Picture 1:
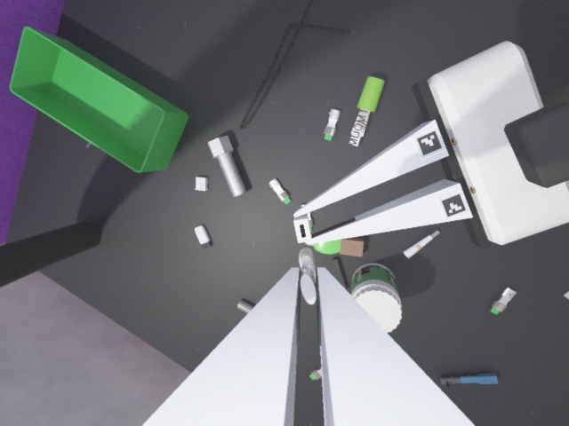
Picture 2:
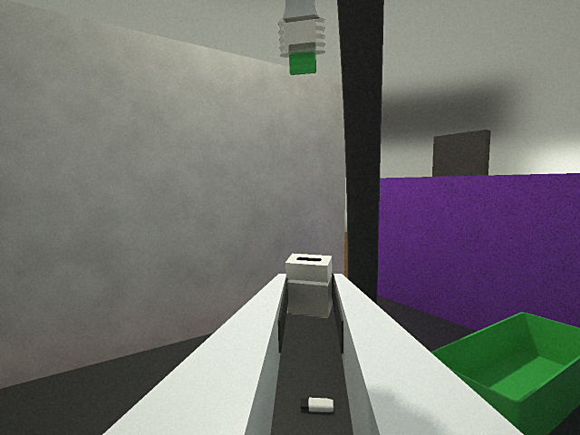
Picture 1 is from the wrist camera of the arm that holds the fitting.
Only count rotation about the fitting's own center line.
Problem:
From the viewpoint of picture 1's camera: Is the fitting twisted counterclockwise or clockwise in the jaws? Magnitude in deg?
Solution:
Counterclockwise, 13°
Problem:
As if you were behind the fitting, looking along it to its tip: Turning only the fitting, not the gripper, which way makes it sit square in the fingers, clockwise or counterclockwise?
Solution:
Clockwise
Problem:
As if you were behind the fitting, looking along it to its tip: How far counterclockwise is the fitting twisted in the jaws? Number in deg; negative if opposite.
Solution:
+13
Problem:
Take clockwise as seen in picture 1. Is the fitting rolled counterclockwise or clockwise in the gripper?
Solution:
Counterclockwise
